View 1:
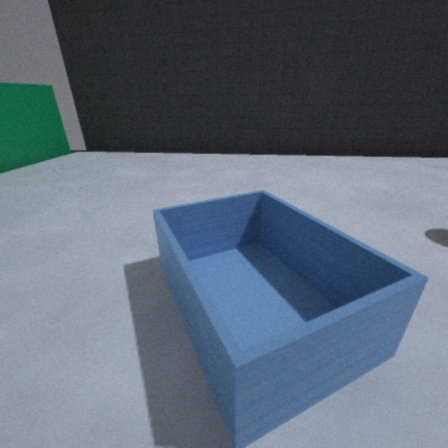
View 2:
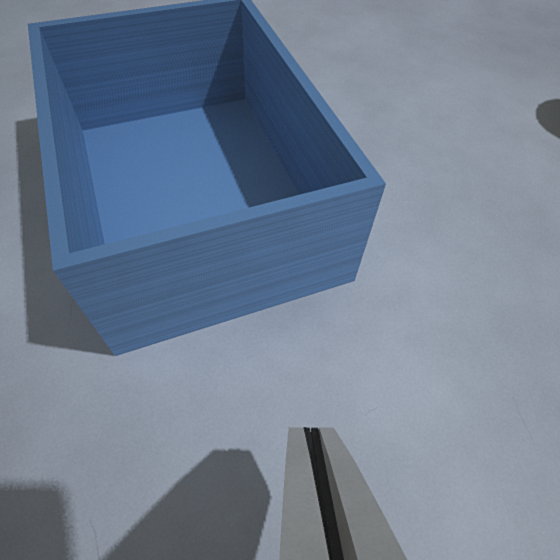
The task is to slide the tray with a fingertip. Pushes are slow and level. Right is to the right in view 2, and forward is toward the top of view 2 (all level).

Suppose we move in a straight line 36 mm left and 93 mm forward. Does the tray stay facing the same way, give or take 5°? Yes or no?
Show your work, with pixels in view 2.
The push goes from (309, 455) to (199, 175).
In view 2, it goes mostly up.
The center of mass is at (192, 163). Projected to the push's height, it's at (188, 143).
The push's line passes through the center of mass.
Pushing up, through the center of mass, slides it with almost no turn.
Answer: Yes

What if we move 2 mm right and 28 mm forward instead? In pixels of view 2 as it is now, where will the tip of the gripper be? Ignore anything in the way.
(311, 344)

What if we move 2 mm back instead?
(309, 465)

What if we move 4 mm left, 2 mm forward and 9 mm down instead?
(290, 454)
